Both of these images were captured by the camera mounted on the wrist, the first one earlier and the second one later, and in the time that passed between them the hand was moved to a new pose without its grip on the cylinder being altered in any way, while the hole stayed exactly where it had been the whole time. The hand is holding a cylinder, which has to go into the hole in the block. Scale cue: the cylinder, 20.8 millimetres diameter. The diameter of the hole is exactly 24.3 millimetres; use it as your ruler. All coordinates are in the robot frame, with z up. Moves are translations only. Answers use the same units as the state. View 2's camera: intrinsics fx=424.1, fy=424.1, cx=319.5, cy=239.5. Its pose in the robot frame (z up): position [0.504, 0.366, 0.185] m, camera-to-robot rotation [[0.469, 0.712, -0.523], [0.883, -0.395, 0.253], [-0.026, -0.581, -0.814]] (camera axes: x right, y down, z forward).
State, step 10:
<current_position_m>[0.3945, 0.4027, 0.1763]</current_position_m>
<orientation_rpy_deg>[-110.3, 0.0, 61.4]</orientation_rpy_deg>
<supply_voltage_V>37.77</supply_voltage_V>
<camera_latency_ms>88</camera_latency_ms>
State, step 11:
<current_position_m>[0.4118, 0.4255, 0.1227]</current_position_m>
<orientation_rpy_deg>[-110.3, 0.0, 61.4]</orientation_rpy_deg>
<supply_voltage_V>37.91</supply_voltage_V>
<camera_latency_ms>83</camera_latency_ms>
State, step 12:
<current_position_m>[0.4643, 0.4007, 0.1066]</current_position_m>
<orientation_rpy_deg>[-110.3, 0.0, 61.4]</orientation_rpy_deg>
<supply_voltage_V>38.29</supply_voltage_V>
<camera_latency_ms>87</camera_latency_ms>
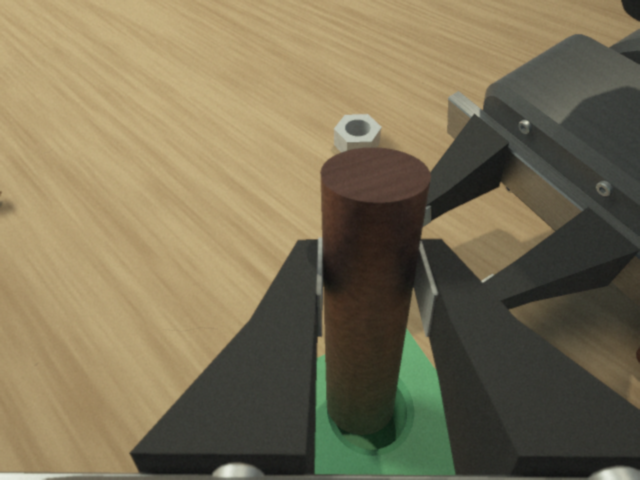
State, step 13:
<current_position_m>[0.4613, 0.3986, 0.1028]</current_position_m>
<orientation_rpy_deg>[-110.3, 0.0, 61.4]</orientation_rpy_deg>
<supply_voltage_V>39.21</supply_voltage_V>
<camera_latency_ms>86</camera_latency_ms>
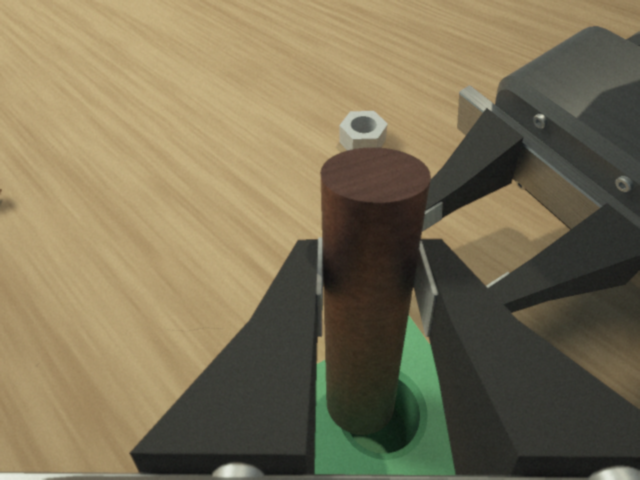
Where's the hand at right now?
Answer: [0.4613, 0.3986, 0.1028]
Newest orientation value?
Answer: [-110.3, 0.0, 61.4]
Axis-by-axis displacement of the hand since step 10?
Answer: [0.0668, -0.0041, -0.0735]
